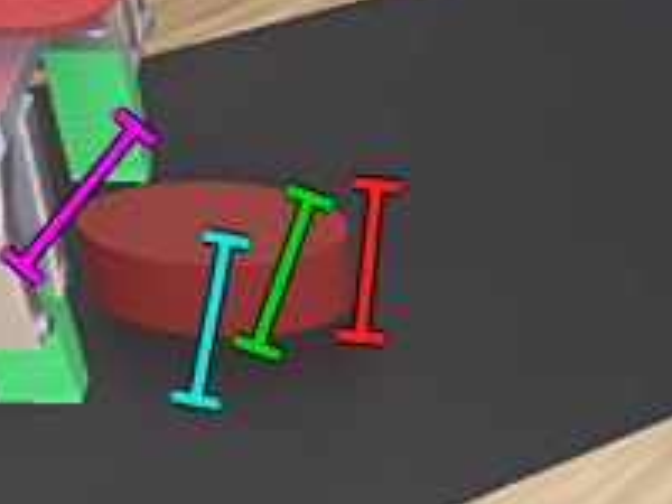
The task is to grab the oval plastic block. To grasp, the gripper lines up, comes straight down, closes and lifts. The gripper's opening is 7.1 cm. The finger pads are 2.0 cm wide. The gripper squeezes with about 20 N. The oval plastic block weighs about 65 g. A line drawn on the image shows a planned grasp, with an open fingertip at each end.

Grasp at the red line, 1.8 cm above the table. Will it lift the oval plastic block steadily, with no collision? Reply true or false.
false
